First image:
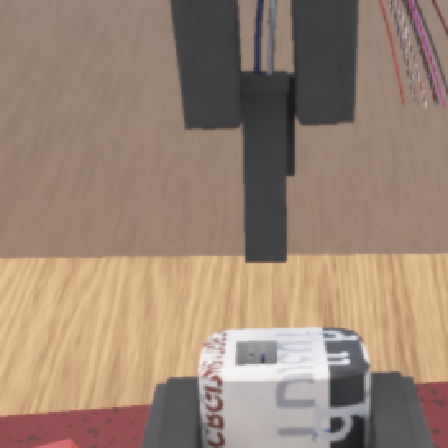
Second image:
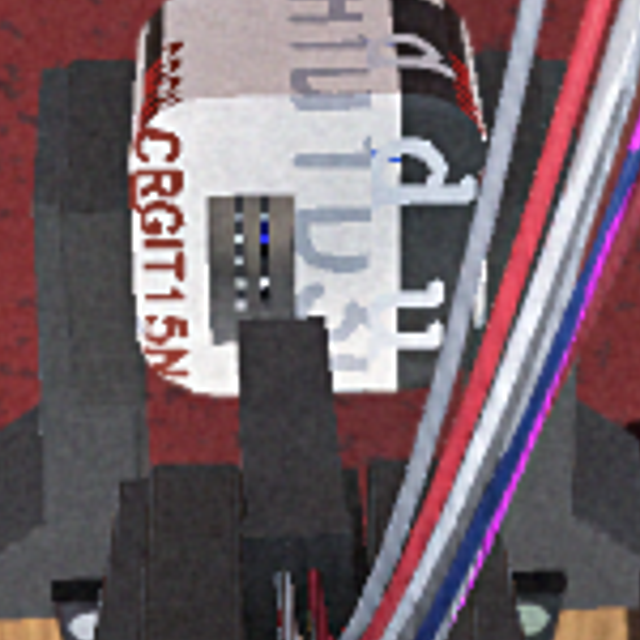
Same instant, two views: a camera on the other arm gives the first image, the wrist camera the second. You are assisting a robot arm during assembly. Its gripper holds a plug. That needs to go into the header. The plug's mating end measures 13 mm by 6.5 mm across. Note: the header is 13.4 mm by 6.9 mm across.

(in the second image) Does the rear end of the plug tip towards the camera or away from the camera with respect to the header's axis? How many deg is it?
Away, 1 deg
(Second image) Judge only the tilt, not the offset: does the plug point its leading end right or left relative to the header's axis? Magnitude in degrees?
Left, 1 deg
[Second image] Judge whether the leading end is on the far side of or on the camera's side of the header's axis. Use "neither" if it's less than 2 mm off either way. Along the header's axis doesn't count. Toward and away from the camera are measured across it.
neither
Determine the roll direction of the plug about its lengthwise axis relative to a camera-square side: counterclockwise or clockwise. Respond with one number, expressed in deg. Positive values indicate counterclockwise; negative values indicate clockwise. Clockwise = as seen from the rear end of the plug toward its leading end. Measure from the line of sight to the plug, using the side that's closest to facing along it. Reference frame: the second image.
-2
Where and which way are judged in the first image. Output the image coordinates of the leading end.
(265, 253)
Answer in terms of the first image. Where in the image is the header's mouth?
(256, 352)
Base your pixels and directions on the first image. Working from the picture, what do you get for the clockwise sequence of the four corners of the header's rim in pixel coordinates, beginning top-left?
(236, 341), (277, 340), (277, 364), (233, 365)
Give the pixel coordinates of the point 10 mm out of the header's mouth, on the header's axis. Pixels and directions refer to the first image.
(254, 293)
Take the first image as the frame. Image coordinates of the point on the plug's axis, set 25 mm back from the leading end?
(264, 90)
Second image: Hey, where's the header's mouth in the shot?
(252, 270)
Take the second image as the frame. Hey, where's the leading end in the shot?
(282, 390)
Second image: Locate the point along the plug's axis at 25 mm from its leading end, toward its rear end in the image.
(297, 600)
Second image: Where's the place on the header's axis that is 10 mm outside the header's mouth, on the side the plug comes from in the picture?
(253, 337)
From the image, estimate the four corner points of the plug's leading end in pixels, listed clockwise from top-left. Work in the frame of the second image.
(235, 317), (325, 313), (327, 461), (240, 465)
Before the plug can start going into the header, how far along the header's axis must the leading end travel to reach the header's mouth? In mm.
16.7 mm
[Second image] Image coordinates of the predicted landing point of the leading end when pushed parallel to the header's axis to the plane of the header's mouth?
(279, 276)
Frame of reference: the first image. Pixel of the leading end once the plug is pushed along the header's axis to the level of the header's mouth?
(268, 353)
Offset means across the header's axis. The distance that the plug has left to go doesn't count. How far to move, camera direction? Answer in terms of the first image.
0.6 mm away from the camera.
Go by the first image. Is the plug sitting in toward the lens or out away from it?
in
